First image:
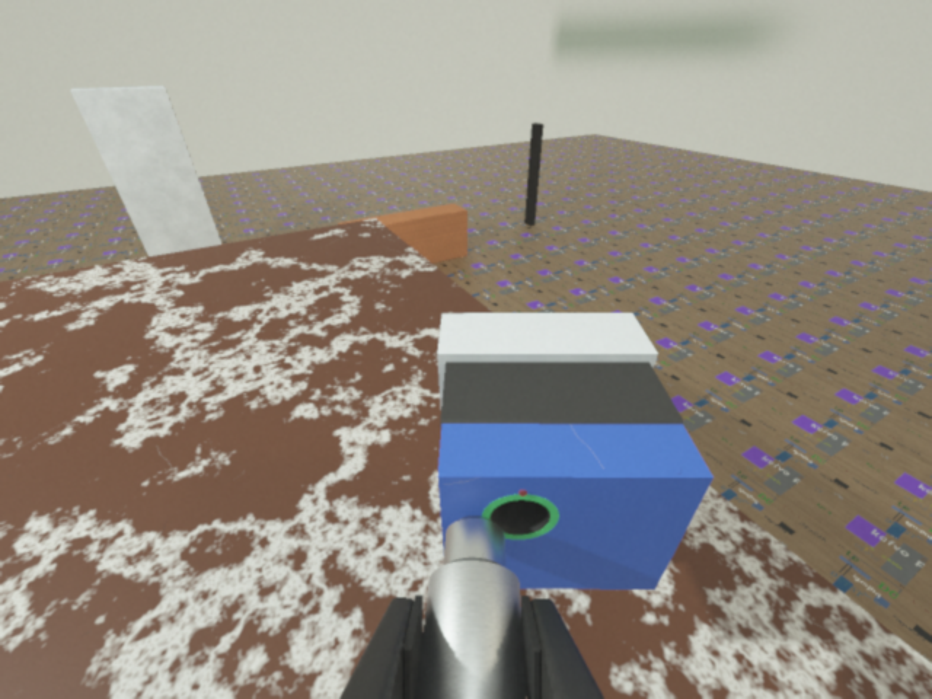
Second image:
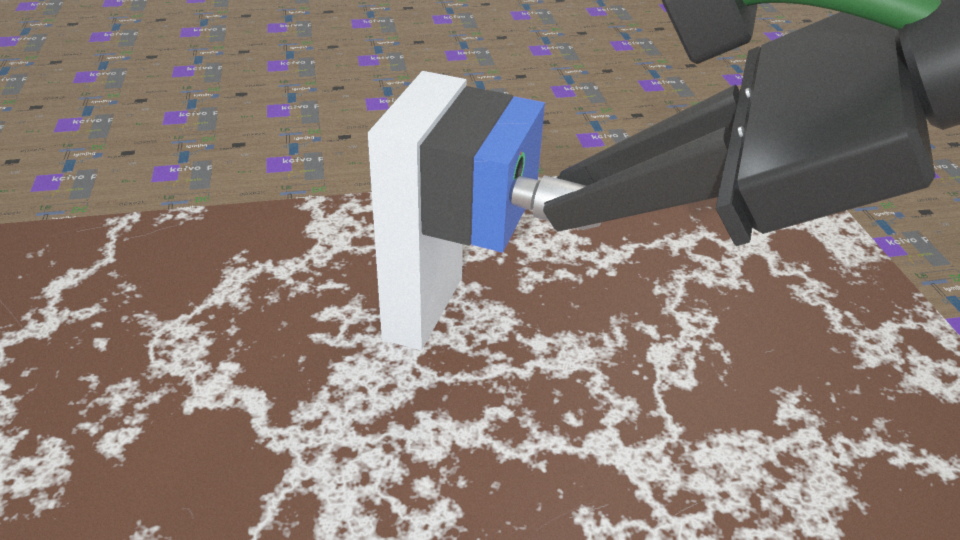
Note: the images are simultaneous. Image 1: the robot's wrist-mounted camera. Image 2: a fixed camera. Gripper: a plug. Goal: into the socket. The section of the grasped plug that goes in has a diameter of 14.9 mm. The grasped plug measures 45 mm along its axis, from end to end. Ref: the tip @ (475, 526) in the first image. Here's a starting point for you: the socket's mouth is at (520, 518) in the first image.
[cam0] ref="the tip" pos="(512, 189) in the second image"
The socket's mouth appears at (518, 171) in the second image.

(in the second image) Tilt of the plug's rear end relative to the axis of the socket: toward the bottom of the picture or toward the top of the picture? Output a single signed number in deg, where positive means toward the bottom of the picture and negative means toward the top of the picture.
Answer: 2
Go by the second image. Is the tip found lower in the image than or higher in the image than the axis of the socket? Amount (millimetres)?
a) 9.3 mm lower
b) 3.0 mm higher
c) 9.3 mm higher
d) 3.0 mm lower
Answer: a
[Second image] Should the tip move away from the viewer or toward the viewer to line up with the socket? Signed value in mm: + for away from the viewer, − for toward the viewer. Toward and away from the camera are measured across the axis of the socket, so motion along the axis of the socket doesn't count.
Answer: 7.1
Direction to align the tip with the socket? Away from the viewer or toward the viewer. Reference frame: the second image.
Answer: Away
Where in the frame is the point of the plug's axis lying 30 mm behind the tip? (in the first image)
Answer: (472, 668)
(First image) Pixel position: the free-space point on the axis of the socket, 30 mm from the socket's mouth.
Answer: (534, 659)
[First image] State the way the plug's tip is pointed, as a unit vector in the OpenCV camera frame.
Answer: [0.04, -0.58, 0.81]
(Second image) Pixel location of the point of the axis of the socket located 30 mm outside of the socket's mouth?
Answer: (578, 184)
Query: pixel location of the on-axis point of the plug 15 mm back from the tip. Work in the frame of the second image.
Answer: (541, 197)
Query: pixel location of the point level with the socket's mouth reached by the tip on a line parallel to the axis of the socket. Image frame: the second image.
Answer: (511, 189)
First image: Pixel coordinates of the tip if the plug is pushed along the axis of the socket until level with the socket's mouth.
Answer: (475, 525)
